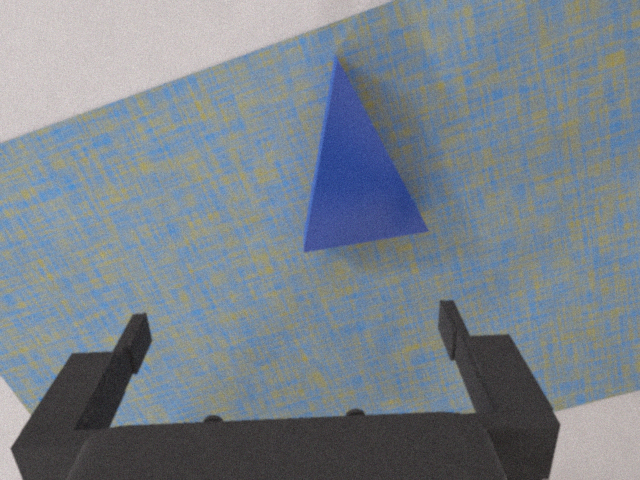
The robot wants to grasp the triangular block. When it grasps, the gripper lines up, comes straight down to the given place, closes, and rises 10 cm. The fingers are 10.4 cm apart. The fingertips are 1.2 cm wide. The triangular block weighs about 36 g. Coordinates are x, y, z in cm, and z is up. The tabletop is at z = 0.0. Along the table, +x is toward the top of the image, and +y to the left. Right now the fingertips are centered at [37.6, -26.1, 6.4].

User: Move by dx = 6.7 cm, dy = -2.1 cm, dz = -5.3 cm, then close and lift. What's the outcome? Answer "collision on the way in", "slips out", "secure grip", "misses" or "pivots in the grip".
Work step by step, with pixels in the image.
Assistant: Open fingertips: [215, 106] and [477, 95]
Their height above the table: 1.1 cm
Way in: clear.
The fingers overlap it by 0.9 cm from their tips.
Width at the pads: 1.6 cm
Once gripped, the pads press on it about 20° from head-on.
Weight: about 36 g
Center of mass: [355, 179], 3.3 cm horizontally from the middle of where it's gripped
The pads can hold that.
Answer: secure grip

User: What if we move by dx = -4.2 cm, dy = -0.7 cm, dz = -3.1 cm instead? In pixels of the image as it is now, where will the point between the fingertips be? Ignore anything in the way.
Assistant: [313, 359]

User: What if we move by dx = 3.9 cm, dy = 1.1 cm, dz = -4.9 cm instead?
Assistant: [269, 173]

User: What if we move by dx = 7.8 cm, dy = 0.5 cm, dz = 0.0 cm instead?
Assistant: [271, 100]

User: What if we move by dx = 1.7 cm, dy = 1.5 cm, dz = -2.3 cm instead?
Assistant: [256, 250]

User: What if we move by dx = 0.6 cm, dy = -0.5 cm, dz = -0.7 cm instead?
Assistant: [308, 294]

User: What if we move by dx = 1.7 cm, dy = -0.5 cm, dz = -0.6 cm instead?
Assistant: [307, 269]

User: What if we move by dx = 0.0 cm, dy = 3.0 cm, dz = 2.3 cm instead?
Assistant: [198, 362]
